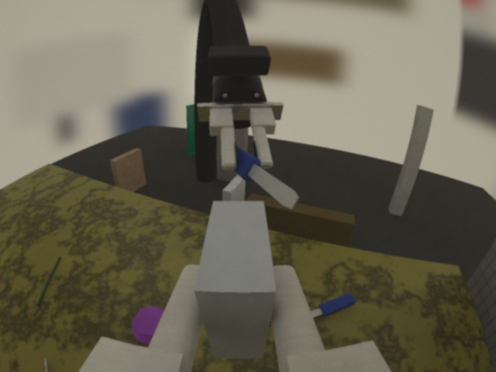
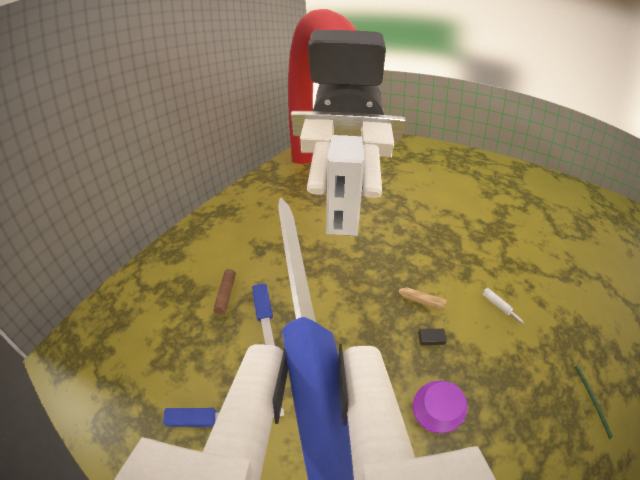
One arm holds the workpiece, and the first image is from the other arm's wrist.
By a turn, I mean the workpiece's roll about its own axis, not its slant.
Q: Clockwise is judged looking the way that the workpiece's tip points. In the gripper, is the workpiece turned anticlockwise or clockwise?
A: Anticlockwise
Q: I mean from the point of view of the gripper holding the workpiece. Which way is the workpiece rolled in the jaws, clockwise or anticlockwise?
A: Anticlockwise
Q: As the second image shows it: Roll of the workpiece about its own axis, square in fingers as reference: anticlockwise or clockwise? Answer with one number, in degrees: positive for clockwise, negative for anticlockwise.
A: -31
